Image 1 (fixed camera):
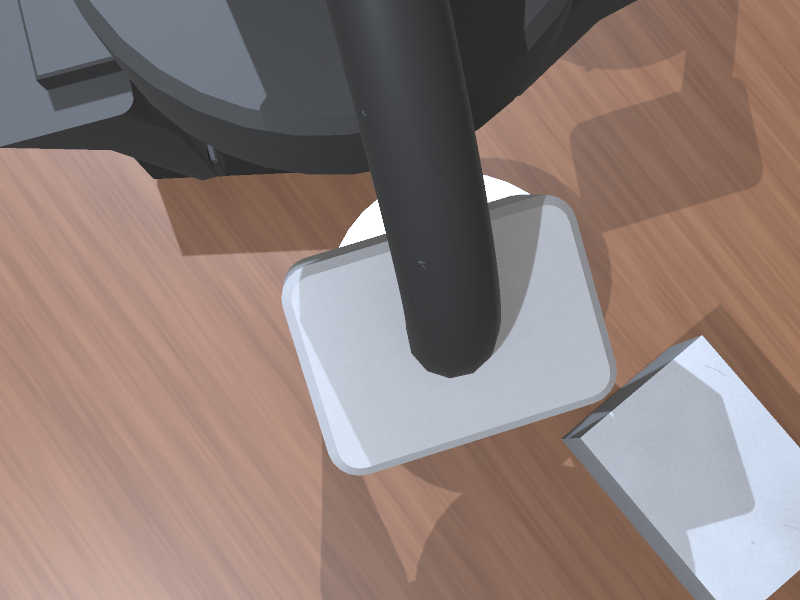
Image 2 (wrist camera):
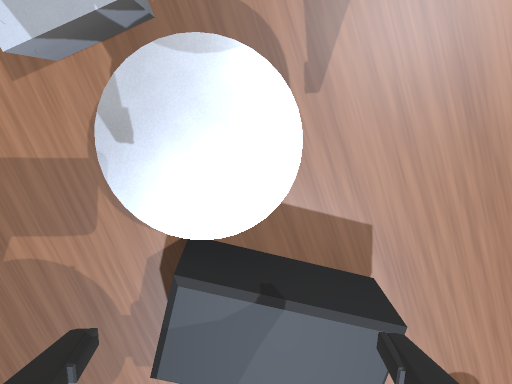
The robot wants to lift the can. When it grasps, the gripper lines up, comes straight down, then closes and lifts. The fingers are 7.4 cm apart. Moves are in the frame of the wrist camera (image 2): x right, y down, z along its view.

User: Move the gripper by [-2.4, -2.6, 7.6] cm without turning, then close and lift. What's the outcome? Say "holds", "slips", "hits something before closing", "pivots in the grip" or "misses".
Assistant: slips
